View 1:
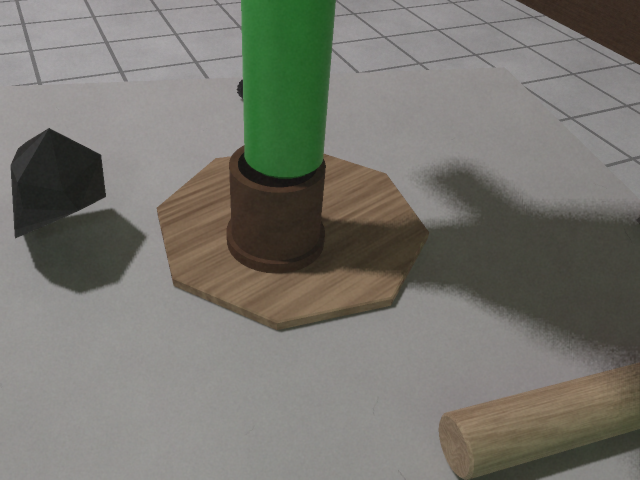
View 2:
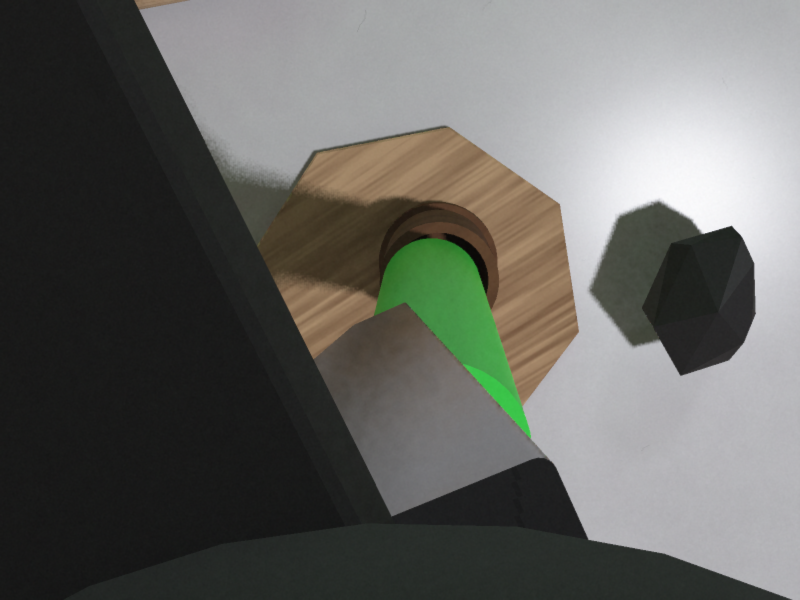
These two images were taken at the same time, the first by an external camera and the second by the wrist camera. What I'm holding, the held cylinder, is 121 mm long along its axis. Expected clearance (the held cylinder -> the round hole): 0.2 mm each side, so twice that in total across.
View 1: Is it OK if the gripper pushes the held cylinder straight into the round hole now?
Not yet. Shift the held cylinder 2.2 mm to the left and 1.2 mm toward the viewer. Then guide it straight in.
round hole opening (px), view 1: (277, 164)
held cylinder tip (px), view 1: (283, 159)
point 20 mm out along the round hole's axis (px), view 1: (279, 113)
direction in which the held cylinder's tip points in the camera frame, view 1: [-0.06, 0.75, 0.66]
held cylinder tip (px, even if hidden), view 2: (431, 285)
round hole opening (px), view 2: (439, 281)
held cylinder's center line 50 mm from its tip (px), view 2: (432, 330)
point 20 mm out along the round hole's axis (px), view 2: (440, 296)
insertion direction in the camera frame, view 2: [0.03, -0.22, 0.98]
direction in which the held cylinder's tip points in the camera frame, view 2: [0.03, -0.22, 0.97]
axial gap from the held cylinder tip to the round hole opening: 1.2 mm
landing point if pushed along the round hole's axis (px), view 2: (431, 284)
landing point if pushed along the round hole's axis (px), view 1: (283, 162)

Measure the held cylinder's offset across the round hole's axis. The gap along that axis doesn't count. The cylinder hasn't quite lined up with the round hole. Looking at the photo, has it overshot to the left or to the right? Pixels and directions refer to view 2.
It has overshot to the left.
